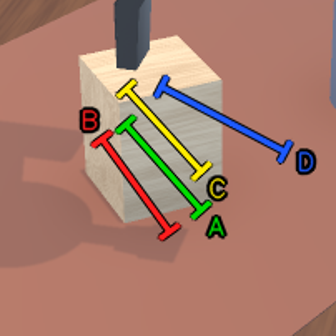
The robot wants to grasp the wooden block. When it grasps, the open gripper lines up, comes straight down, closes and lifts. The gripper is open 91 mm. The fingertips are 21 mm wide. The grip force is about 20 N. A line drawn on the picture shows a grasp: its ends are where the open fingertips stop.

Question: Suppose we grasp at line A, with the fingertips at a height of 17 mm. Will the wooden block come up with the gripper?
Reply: Yes
